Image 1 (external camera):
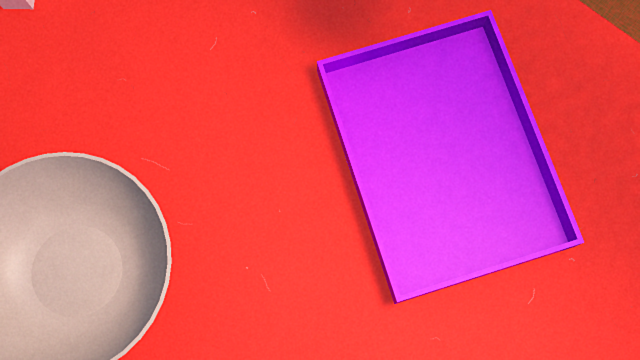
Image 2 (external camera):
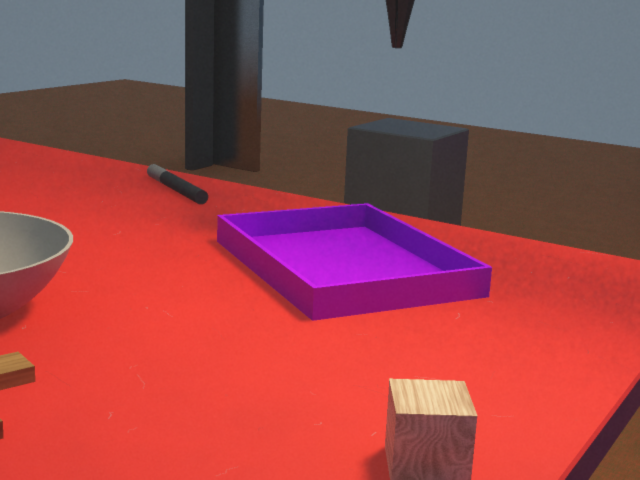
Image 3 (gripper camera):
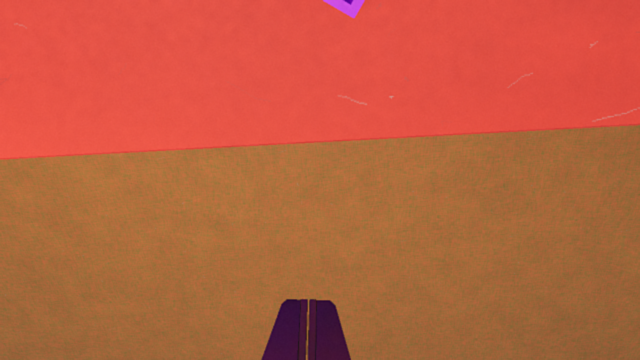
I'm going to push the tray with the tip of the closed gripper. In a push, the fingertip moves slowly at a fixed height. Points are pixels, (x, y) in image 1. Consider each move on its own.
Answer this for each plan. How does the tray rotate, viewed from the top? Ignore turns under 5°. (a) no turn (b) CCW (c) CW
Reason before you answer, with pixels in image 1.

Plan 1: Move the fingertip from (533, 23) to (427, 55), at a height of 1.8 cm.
Center of mass: (442, 155)
Looking along the push, its line passes 8.6 cm right of the center of mass.
Pushing on the right turns it counterclockwise.
Answer: b

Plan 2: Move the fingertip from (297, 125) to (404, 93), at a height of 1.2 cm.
Center of mass: (442, 155)
Looking along the push, its line passes 6.1 cm left of the center of mass.
Pushing on the left turns it clockwise.
Answer: c
